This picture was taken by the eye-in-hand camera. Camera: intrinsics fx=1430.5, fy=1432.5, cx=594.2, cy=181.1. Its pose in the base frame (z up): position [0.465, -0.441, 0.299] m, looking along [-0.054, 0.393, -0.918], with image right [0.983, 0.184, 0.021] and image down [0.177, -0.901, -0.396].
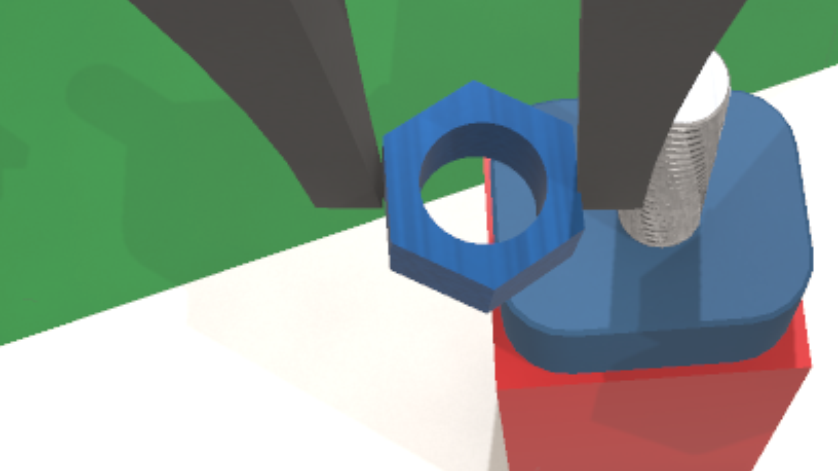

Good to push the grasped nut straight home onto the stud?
Not yet. Tilt the grasped nut's top 7° to the left and 4° further from the camera, pivoting on its lower end. Shift the grasped nut 21.9 mm to the right and 18.2 mm further from the camera. Then push it straight on.

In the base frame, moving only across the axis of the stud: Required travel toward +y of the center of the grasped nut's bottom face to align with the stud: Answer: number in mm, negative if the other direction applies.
21.4

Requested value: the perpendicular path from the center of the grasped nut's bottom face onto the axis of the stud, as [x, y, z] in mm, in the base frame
[18.7, 21.4, 0.0]

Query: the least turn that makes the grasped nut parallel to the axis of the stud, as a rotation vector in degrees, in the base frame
[-3, -8, 0]

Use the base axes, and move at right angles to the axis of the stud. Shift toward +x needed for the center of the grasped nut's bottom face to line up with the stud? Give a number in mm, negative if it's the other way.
18.7
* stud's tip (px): [680, 79]
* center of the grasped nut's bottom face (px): [476, 213]
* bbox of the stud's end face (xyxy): [629, 35, 730, 125]
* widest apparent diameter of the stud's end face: 101 px
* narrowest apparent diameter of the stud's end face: 89 px
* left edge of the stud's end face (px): [629, 78]
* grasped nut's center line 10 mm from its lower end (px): [483, 183]
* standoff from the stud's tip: 2.7 mm
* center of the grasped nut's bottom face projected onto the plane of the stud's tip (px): [478, 223]
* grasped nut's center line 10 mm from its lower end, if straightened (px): [471, 175]
